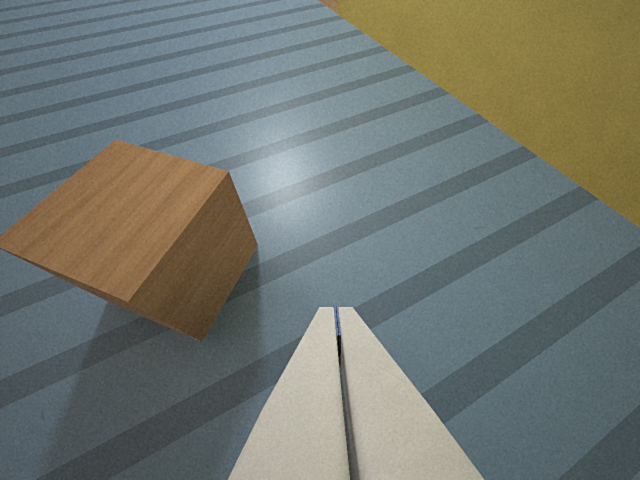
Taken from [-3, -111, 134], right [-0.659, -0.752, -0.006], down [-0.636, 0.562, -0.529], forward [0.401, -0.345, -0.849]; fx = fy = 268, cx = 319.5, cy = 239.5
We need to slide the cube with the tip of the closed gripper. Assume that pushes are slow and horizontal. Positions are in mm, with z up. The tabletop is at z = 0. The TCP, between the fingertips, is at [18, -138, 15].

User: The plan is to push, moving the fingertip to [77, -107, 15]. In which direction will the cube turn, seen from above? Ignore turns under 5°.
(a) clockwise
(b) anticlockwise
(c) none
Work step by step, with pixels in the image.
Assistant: The push goes from [335, 318] to [208, 270].
In the image, it goes mostly left.
The center of mass is at [160, 244]. Projected to the push's height, it's at [174, 258].
The push's line passes through the center of mass.
Pushing left, through the center of mass, slides it with almost no turn.
Answer: c

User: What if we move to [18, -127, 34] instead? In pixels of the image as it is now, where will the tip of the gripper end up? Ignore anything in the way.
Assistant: [316, 323]

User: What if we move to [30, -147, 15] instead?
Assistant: [333, 286]
